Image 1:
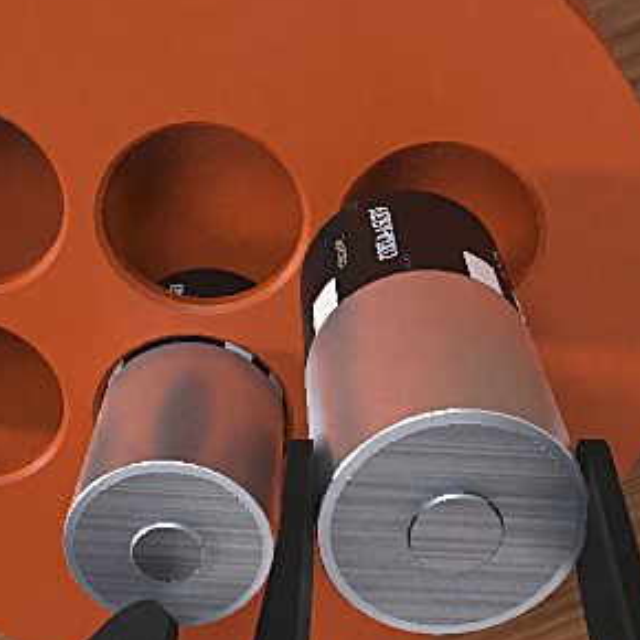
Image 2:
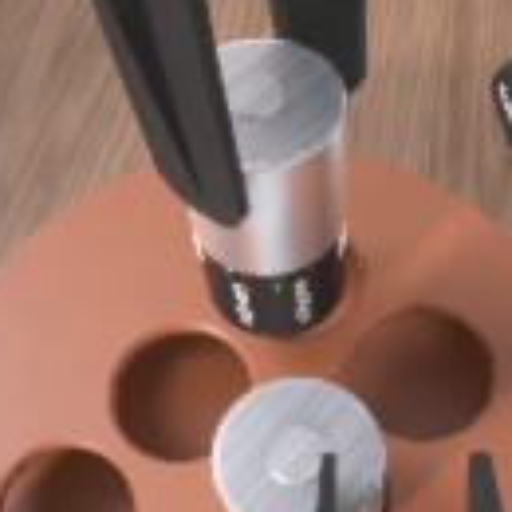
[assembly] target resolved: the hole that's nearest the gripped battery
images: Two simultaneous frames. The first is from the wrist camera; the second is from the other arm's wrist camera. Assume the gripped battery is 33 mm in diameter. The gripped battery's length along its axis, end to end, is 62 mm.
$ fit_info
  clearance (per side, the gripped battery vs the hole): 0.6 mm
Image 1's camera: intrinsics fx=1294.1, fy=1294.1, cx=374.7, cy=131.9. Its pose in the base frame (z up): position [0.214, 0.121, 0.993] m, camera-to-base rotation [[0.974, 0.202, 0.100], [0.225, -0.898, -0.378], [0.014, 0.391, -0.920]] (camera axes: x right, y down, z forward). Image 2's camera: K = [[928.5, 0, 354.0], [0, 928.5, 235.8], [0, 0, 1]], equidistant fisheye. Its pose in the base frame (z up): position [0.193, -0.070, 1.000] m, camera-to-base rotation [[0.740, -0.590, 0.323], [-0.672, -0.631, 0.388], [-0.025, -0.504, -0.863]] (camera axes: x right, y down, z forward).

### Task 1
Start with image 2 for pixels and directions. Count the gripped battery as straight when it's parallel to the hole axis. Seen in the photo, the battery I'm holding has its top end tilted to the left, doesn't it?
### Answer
No

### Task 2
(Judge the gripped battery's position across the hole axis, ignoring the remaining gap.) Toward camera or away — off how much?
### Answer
5.8 mm toward the camera.

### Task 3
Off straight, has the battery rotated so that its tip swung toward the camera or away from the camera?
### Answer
Toward the camera

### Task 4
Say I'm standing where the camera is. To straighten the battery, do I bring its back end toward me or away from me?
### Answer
Toward

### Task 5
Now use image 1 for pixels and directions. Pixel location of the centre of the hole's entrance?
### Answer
[440, 239]

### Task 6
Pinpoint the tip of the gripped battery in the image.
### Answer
[401, 280]

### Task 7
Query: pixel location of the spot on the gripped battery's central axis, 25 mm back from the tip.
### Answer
[419, 364]

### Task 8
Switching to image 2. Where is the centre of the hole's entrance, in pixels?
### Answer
[294, 275]

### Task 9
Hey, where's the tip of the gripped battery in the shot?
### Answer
[276, 276]

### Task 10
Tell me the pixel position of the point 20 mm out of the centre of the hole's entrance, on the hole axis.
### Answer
[287, 234]

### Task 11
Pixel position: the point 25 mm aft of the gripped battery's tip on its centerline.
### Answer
[269, 214]

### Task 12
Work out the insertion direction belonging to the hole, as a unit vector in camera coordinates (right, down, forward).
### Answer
[0.02, 0.50, 0.86]

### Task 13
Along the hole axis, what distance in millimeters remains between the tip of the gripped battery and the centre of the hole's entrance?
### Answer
11.7 mm

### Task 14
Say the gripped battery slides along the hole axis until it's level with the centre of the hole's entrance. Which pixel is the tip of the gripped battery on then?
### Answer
[281, 298]

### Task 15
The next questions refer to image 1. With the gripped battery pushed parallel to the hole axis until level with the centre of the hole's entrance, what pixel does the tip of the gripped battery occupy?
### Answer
[399, 246]
